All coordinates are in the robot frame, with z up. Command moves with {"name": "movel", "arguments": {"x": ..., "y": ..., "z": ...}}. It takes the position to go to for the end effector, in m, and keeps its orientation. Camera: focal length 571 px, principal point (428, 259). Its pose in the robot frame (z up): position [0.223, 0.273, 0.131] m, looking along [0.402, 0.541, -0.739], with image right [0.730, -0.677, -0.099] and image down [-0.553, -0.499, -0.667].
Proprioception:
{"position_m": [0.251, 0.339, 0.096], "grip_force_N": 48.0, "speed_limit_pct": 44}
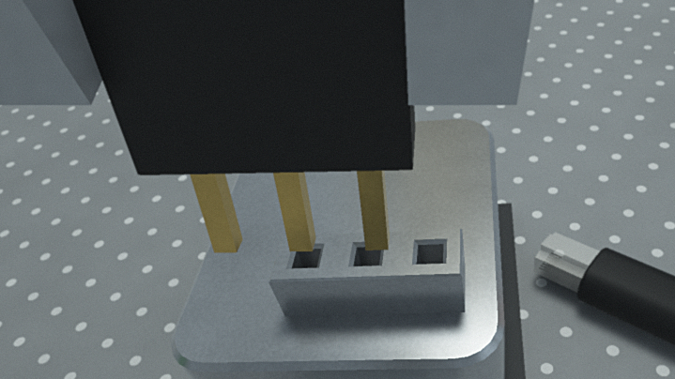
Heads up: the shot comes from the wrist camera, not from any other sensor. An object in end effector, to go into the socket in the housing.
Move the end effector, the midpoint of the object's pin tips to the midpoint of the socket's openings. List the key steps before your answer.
Now at [0.251, 0.339, 0.096]
Move by [0.012, 0.003, -0.014]
x: 0.251 + 0.012 = 0.263
y: 0.339 + 0.003 = 0.342
z: 0.096 - 0.014 = 0.082
Answer: {"name": "movel", "arguments": {"x": 0.263, "y": 0.342, "z": 0.082}}
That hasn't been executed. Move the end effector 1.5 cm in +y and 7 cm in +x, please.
{"name": "movel", "arguments": {"x": 0.321, "y": 0.354, "z": 0.096}}
